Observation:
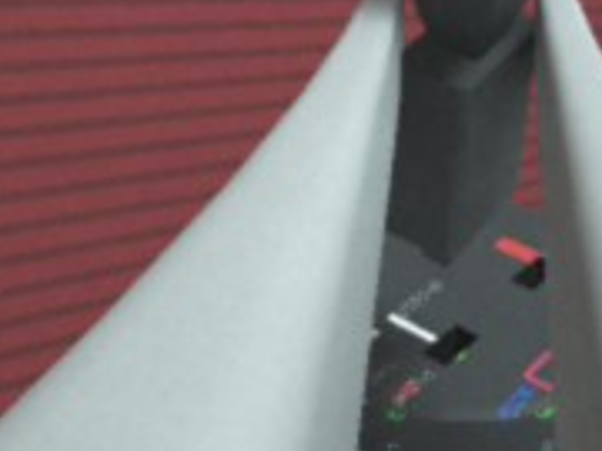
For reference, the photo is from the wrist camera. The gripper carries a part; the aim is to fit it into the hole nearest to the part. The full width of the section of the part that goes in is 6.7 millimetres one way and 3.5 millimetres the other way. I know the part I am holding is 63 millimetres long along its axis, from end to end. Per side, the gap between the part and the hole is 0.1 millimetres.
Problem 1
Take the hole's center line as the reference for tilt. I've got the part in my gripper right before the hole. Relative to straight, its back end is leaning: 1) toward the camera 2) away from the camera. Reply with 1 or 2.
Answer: 1
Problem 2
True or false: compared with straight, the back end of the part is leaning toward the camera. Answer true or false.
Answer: true
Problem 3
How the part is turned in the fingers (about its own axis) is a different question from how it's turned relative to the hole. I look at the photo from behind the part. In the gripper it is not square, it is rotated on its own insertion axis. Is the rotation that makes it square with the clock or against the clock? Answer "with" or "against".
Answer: against
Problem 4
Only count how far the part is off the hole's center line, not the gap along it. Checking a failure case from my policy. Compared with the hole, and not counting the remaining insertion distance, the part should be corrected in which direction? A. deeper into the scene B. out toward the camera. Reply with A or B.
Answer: A
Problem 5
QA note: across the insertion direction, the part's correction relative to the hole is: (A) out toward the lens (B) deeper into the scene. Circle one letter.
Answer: B
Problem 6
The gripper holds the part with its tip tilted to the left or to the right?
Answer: The tip is tilted to the left.
